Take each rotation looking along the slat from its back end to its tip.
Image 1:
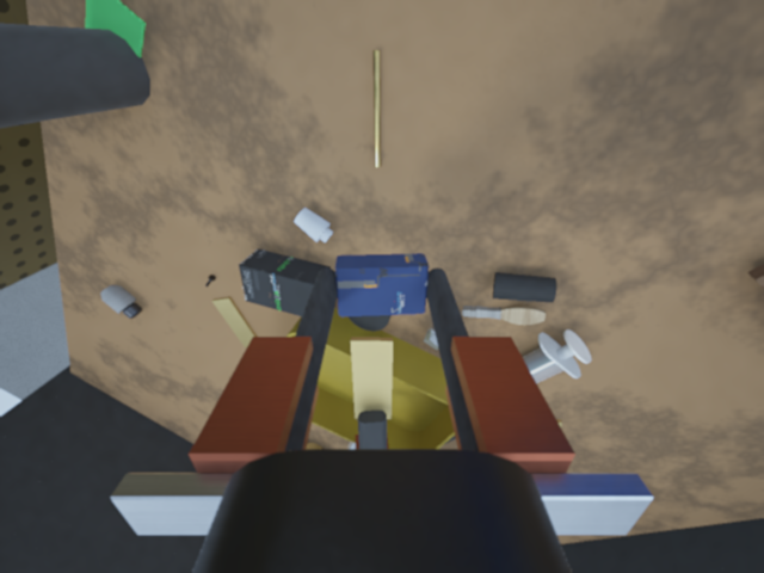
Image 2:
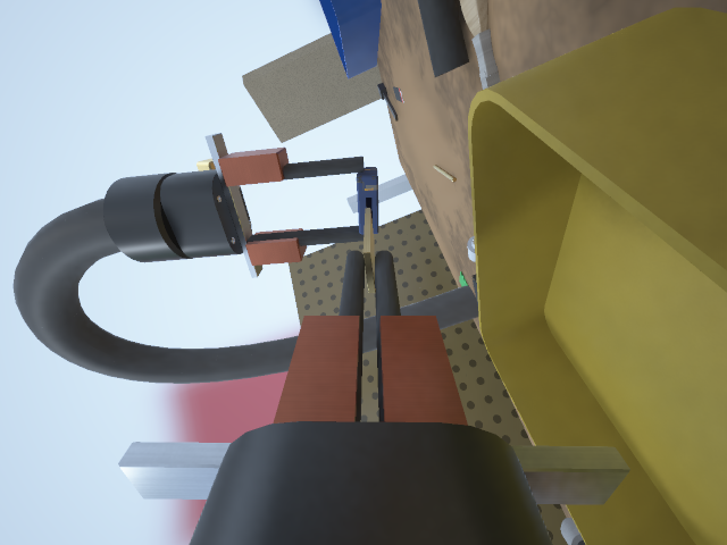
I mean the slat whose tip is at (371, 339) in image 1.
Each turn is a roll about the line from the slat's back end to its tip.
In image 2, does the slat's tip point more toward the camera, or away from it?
away

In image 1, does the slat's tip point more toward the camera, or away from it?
toward

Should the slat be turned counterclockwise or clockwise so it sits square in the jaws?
clockwise

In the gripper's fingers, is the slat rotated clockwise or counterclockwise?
counterclockwise
